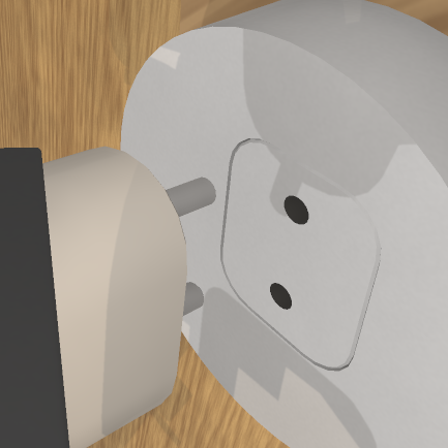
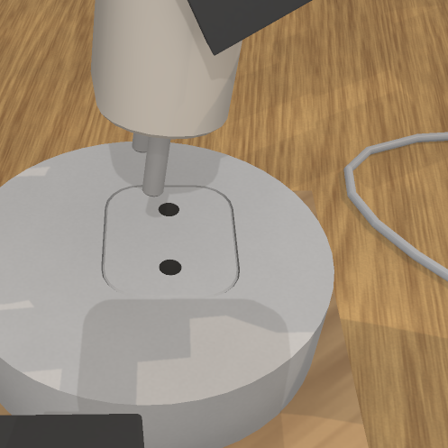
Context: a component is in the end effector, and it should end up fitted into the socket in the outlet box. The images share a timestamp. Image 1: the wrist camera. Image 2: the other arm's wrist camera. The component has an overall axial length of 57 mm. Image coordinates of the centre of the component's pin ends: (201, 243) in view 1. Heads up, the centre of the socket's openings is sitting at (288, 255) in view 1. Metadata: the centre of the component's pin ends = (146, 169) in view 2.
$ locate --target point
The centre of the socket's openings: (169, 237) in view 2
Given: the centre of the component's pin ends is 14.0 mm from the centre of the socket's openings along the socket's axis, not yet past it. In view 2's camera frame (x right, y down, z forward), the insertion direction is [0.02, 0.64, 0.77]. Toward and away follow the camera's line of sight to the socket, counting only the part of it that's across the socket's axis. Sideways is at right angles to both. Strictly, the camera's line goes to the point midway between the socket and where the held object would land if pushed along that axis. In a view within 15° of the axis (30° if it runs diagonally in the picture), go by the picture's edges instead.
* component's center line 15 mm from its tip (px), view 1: (130, 274)
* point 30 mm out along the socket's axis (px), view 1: (138, 332)
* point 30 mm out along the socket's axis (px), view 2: (175, 119)
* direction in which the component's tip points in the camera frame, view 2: [-0.08, 0.75, 0.66]
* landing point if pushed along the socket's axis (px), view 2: (145, 220)
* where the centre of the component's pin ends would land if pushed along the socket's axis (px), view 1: (267, 211)
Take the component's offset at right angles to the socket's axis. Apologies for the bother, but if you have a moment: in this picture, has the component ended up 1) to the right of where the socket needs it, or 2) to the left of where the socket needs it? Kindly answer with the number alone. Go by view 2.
2
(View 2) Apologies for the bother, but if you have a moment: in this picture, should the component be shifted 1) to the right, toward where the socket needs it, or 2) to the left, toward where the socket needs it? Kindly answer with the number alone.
1
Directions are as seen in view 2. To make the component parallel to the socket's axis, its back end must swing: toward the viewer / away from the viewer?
toward
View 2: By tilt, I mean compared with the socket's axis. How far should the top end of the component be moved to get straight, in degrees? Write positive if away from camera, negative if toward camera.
-9°
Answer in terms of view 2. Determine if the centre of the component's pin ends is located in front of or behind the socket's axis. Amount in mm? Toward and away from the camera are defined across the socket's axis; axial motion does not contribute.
5.4 mm behind
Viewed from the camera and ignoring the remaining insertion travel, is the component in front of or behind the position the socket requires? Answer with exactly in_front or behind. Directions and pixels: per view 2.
behind
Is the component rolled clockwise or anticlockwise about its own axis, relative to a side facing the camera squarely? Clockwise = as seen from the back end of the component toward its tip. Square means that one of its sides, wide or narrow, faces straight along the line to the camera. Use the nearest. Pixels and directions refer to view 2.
anticlockwise
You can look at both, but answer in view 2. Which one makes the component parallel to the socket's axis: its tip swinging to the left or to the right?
right
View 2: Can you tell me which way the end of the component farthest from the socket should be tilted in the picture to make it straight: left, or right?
Left
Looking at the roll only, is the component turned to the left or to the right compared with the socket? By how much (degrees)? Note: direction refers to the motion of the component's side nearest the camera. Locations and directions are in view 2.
7° right
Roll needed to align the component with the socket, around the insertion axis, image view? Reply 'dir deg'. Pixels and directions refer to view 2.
cw 7
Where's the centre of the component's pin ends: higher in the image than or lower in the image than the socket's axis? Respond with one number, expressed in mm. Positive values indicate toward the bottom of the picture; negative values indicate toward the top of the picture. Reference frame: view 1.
-7.6
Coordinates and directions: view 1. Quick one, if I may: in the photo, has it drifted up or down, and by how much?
Up, 7.6 mm
